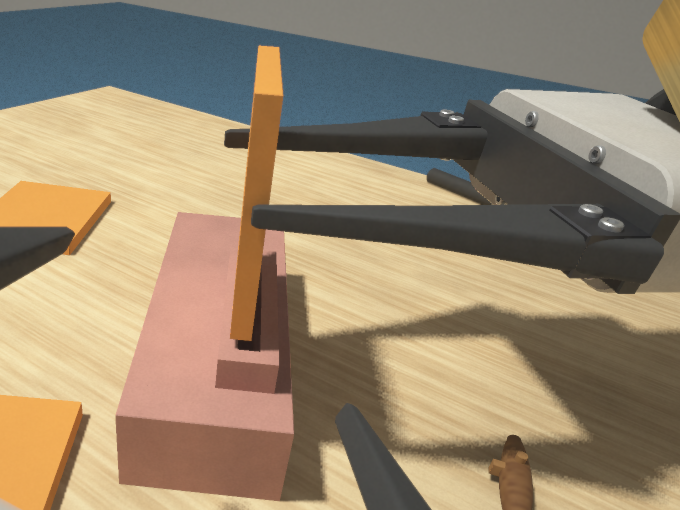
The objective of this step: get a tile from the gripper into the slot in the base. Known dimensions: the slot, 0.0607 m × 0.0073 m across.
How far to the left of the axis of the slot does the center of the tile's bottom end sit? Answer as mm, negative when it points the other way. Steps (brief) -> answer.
Lower end at [243, 288], slot at [251, 297]
Gap along the axis ≈ 3.6 mm
Pushed straight in, it lands at [242, 297]
Its miss has a component of 8.4 px to the left
Scale that way ≈ 2.81 px/mm
Offset = 8.4 / 2.81 = 3.0 mm
Answer: 3.0
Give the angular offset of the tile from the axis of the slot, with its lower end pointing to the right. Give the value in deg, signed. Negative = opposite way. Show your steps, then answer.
Lower end at [243, 288]
50 mm back along its center line: [259, 148]
If it were straight, that would be at [259, 148]
The difference has a component of 0.1 px to the left
At about 3.34 px/mm, that's 0.1 / 3.34 = 0.0 mm
Its rear end leans asin(0.0 / 50) = 0° that way
Answer: 0
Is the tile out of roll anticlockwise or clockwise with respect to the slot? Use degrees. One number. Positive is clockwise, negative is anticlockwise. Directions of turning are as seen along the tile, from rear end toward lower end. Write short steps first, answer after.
Across its lower end, its midline runs from [234, 287] to [253, 289]
Matched to the slot, that would run from [234, 287] to [253, 289]
So it's rolled about 0°
Answer: 0
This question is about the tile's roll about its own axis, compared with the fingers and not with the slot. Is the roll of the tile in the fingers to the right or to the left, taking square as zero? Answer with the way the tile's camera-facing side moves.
Left
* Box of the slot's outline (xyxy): [237, 255, 262, 351]
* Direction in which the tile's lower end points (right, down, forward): [-0.06, 0.80, 0.59]
